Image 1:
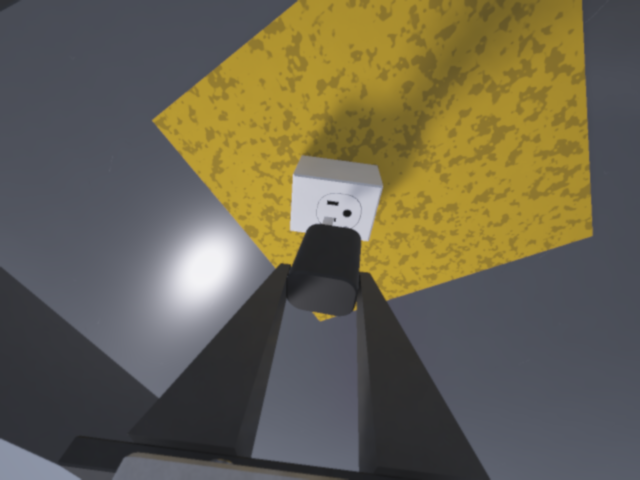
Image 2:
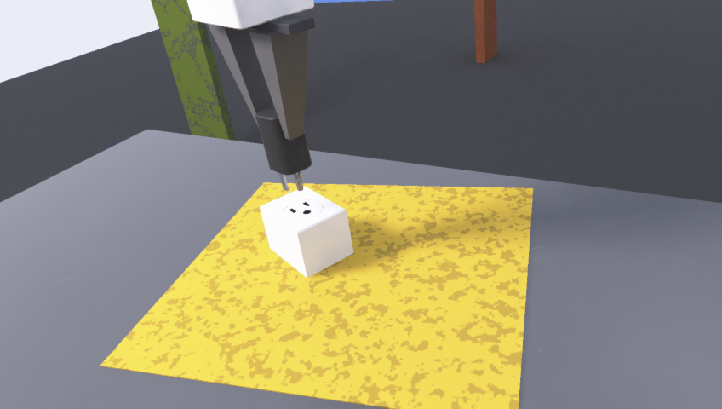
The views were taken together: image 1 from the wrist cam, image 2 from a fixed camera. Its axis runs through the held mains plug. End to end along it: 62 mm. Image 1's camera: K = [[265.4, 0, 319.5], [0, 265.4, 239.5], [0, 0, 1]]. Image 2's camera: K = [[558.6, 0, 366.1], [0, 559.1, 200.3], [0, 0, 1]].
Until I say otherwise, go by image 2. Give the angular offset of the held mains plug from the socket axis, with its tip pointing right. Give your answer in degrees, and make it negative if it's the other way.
2
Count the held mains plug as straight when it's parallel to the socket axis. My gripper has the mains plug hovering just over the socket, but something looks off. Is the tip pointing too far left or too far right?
Too far right.
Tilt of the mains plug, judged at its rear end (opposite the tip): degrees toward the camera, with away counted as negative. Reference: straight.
-5°
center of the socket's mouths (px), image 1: (338, 212)
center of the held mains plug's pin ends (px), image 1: (336, 227)
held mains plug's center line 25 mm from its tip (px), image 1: (331, 249)
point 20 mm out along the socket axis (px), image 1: (338, 227)
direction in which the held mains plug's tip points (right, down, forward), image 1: [0.17, -0.54, 0.82]
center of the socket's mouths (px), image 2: (303, 209)
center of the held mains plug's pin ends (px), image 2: (296, 188)
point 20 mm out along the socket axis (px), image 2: (298, 186)
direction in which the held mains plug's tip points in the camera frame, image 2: [0.18, 0.89, 0.42]
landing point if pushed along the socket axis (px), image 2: (301, 209)
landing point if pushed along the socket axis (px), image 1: (337, 213)
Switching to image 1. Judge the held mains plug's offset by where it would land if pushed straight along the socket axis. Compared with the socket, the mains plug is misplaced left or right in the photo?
Left
